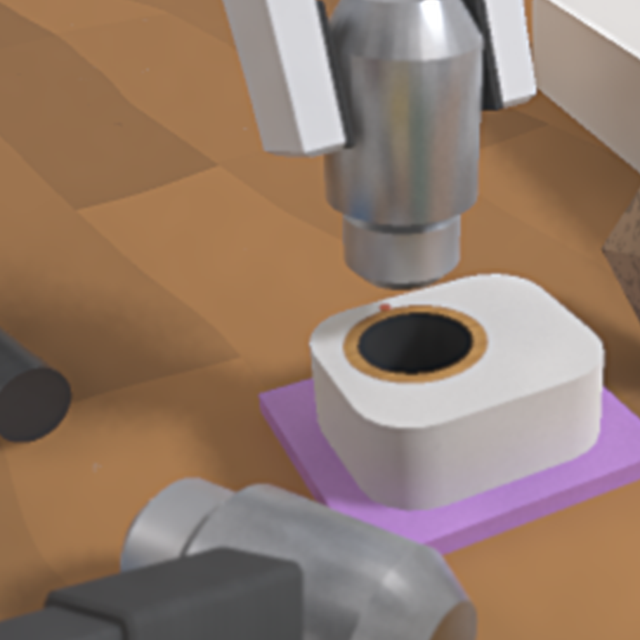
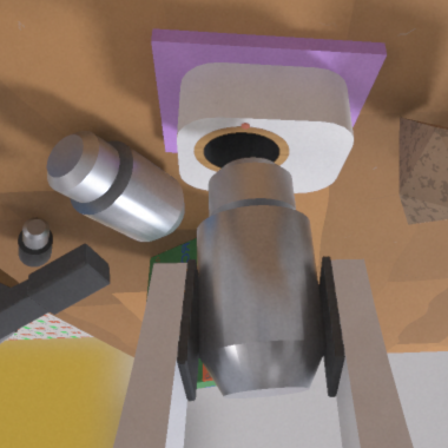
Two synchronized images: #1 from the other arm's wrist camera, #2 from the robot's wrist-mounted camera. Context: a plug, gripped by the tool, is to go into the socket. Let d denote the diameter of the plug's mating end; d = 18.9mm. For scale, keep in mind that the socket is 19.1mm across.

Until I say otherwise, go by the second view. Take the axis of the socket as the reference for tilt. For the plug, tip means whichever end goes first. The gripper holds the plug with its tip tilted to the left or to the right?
The tip is tilted to the left.

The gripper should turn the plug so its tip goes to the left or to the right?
So the tip goes to the right.

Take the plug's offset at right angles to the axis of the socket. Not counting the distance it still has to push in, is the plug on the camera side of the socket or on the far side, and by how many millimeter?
On the camera side, 7.1 mm.

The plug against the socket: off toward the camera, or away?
toward the camera

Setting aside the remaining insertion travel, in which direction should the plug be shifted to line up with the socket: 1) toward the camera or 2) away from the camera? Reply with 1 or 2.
2

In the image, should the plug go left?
Yes

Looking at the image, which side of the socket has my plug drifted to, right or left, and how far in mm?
Right, 1.8 mm

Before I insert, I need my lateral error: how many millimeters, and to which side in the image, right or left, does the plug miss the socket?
1.8 mm, right
